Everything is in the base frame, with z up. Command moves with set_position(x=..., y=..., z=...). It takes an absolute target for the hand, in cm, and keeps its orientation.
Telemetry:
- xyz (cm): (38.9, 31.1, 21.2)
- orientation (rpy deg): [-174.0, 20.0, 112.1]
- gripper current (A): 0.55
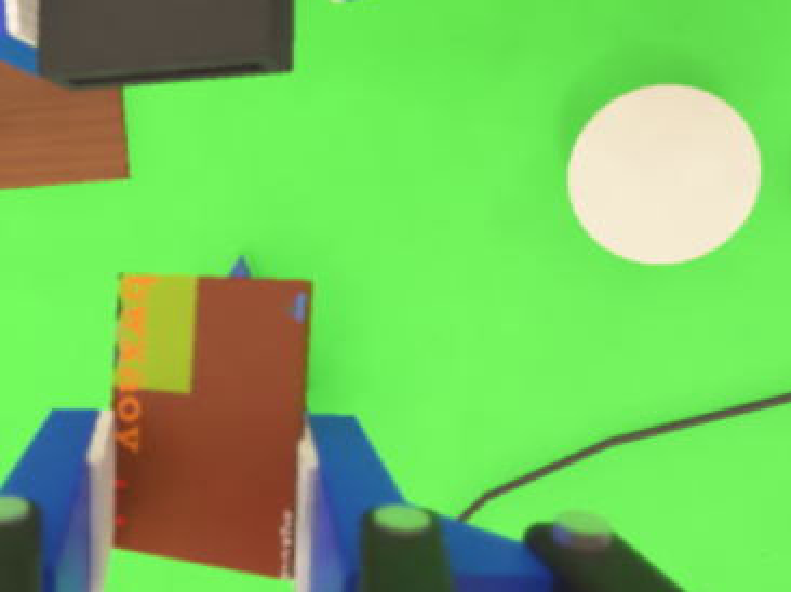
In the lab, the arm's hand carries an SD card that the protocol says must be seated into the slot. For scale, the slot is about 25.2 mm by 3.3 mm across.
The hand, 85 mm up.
set_position(x=38.9, y=31.1, z=29.7)
